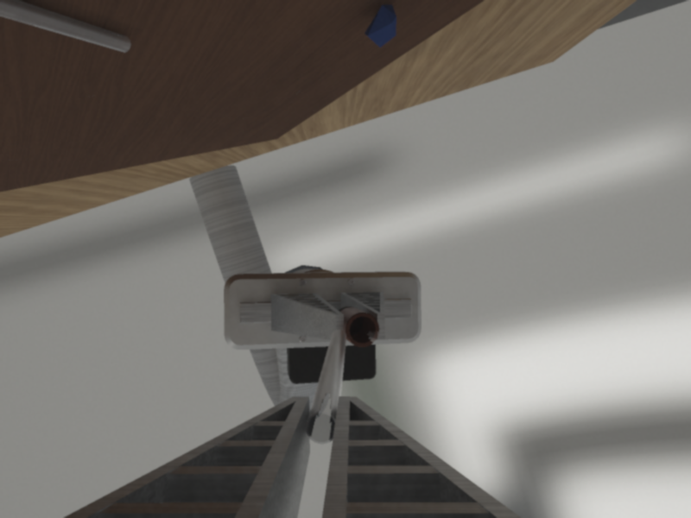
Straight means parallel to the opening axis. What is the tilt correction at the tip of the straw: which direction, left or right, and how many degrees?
Left, 11°

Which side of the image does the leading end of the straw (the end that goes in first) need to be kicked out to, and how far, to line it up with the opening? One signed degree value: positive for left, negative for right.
11°

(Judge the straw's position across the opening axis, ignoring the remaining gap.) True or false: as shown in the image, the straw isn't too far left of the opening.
False

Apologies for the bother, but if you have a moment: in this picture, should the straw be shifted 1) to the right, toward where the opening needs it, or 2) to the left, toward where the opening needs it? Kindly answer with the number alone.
1

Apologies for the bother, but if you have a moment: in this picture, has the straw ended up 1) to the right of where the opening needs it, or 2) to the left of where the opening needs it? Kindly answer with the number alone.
2

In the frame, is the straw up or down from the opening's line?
It's down from the line in the frame.

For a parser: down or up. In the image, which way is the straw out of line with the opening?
down

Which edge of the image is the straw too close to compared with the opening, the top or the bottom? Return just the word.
bottom
